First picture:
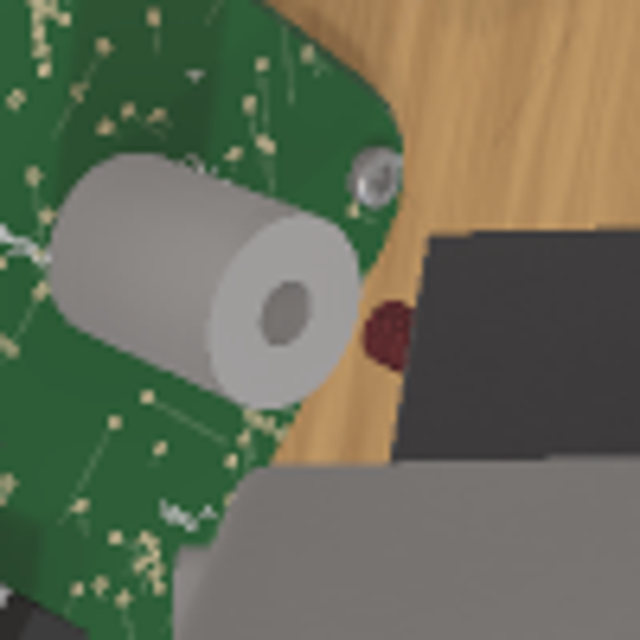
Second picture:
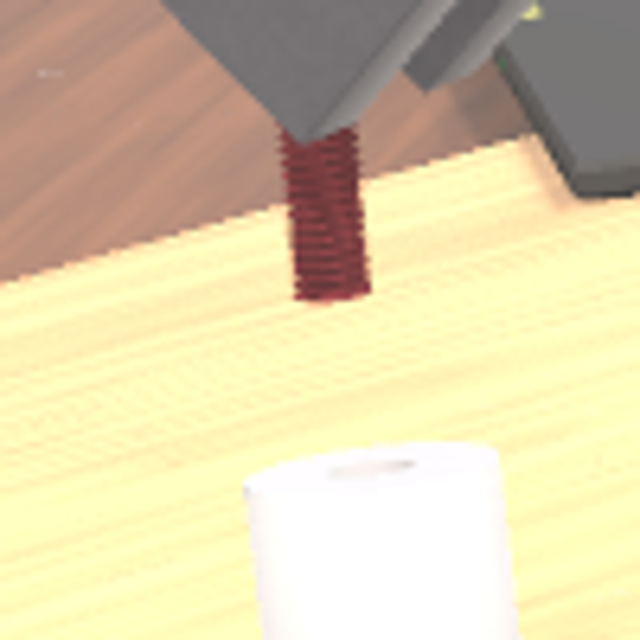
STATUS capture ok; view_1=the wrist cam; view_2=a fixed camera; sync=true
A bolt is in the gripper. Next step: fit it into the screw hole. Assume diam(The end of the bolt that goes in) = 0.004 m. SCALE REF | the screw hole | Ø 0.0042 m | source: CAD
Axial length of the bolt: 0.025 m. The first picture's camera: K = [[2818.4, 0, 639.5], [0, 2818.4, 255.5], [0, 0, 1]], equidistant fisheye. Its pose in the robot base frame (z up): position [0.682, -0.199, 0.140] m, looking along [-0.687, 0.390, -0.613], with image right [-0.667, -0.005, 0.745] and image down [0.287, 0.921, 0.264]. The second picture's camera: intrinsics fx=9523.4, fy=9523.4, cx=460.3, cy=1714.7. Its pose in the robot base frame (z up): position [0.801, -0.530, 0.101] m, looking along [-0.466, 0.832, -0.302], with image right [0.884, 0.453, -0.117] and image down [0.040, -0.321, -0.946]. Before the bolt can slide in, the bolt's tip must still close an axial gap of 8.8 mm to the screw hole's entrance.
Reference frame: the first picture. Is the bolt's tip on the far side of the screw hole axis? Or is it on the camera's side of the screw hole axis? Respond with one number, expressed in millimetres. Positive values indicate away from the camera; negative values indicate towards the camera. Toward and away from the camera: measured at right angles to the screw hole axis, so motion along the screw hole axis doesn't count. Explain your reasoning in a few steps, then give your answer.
The first picture: tip at (385, 331), screw hole at (286, 313)
The second picture: tip at (332, 295), screw hole at (370, 469)
Let g be the gap along the axis, d the offset away from the first picture's camera, and s the offset downward in the first picture
s ≈ -1.3 mm
In the first picture it looks 5.8 mm out along the axis: 0.72 g + 0.7 d = 5.8
In the second picture it looks 8.4 mm out along the axis: 0.98 g + 0.16 d + 0.08 s = 8.4
Solving: g = 8.8 mm, d = -0.8 mm
Final answer: -0.8
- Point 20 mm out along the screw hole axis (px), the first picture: (521, 411)
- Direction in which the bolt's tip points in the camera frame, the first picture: [-0.72, -0.27, 0.64]
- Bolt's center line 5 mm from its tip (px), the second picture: (323, 191)
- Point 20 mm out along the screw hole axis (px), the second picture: (320, 56)
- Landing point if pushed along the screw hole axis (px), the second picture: (354, 475)
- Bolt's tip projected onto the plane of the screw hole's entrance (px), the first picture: (286, 290)
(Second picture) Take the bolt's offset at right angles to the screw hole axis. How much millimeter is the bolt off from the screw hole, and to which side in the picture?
0.8 mm to the left
